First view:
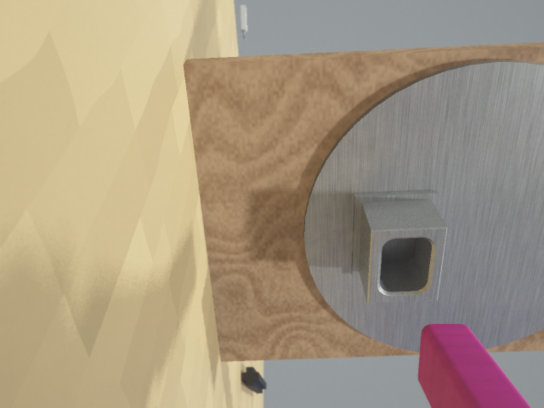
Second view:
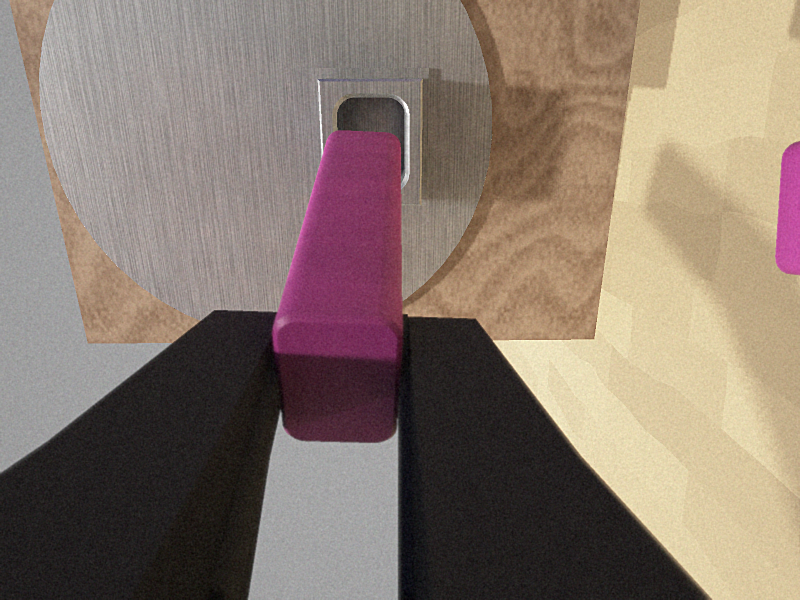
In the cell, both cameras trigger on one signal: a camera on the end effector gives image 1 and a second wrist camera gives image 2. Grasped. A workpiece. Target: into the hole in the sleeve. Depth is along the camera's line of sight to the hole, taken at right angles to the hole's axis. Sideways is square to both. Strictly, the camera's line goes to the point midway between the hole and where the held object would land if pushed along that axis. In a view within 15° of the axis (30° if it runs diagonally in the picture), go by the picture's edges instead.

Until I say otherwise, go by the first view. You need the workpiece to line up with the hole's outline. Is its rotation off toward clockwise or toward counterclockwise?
It's off toward clockwise.

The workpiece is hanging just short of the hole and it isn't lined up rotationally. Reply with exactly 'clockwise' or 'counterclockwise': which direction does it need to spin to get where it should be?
counterclockwise

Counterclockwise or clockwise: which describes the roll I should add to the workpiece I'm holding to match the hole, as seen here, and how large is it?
Counterclockwise, 3°.

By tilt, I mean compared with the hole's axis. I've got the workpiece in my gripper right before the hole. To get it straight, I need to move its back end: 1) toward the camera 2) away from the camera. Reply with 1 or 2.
2

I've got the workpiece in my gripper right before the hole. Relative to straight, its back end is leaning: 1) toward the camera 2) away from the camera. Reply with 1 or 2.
1

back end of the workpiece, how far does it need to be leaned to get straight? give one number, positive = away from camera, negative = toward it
+13°

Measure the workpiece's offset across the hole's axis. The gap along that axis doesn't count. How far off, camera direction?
0.9 mm too close to the camera.

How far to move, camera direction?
0.9 mm away from the camera.

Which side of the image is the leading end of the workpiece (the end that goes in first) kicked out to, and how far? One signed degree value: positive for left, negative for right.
6°

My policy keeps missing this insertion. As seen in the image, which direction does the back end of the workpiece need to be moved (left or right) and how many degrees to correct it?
Left, 6 degrees

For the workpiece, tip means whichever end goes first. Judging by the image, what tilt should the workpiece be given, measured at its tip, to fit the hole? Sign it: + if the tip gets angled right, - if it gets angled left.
6°
